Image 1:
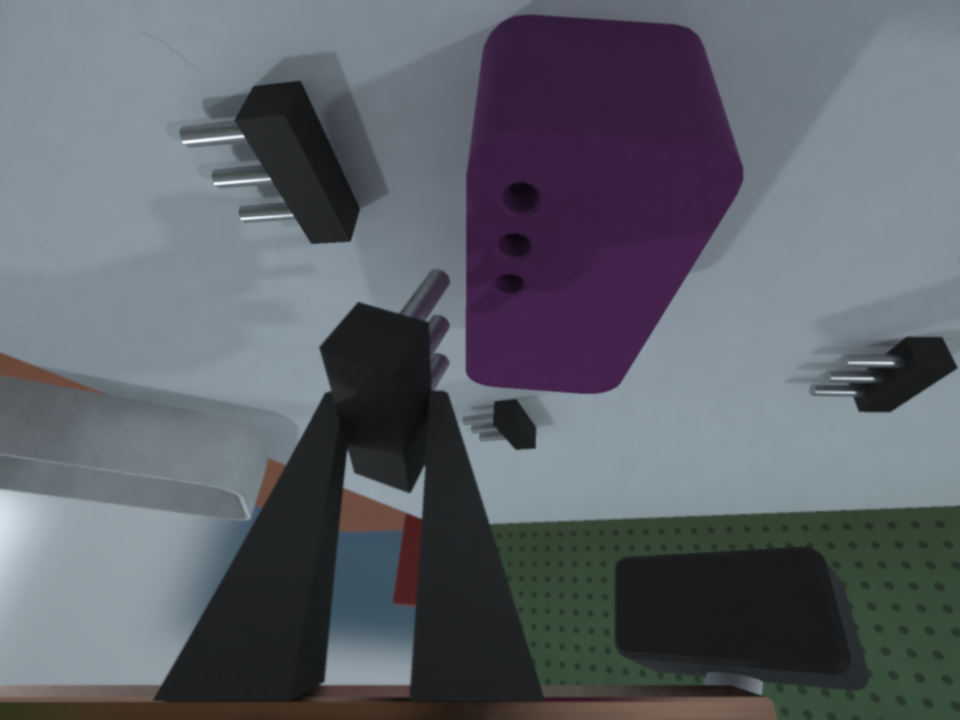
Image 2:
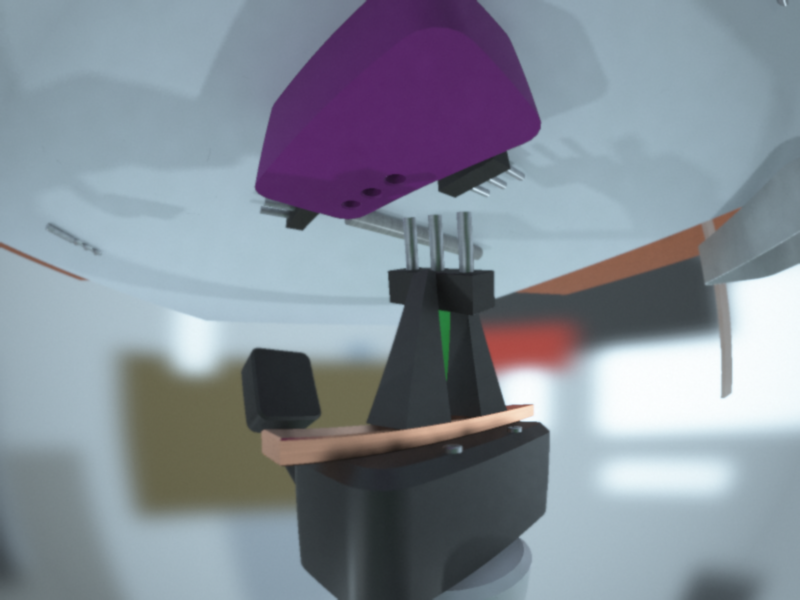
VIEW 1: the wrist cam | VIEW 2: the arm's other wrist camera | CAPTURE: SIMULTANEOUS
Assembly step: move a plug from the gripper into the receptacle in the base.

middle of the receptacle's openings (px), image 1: (514, 248)
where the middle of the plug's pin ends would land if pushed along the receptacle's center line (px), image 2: (433, 191)
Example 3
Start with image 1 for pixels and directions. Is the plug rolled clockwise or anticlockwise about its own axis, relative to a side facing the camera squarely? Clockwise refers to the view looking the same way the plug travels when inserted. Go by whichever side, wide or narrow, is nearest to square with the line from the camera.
anticlockwise
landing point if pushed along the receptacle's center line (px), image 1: (444, 291)
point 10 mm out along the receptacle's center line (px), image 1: (512, 286)
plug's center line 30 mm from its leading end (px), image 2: (439, 302)
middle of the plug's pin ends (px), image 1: (440, 322)
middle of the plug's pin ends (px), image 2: (434, 214)
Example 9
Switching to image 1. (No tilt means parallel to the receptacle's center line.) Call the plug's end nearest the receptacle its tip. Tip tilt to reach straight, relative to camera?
12° toward the camera.
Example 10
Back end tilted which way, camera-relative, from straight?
Toward the camera.
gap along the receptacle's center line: 9.0 mm
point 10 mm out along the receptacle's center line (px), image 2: (371, 219)
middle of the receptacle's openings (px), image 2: (371, 193)
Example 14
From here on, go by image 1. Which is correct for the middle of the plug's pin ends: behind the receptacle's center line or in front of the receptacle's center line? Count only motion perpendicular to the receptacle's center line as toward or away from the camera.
behind
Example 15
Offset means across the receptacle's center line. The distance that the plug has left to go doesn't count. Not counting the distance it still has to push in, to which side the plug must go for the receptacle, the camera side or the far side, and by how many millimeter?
To the camera side, 16.1 mm.
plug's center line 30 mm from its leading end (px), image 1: (373, 427)
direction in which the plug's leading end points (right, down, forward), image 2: [-0.06, -0.98, -0.19]
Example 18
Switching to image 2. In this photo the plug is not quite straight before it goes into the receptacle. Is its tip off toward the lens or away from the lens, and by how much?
Toward the lens, 21°
